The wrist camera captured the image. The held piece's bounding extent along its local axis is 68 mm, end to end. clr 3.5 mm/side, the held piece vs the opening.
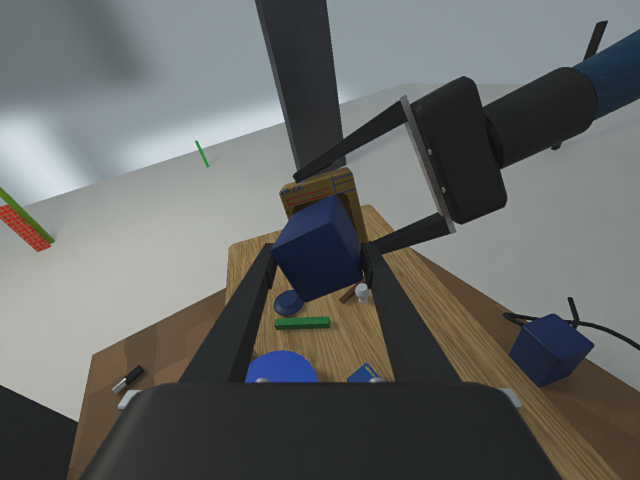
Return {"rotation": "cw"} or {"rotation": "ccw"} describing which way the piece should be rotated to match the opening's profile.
{"rotation": "cw"}
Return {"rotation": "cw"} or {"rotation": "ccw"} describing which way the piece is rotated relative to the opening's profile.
{"rotation": "ccw"}
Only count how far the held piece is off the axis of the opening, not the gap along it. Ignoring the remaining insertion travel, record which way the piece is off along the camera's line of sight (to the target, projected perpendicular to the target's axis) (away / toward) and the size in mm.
Toward, 3.4 mm
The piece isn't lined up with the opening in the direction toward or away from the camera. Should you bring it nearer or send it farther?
Farther
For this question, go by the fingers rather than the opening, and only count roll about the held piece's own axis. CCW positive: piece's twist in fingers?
+28°
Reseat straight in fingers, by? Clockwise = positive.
+28°
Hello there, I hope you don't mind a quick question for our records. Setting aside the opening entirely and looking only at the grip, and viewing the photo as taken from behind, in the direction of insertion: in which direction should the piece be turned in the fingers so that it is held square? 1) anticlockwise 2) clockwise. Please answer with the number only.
2
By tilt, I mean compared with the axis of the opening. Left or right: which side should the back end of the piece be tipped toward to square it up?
Right
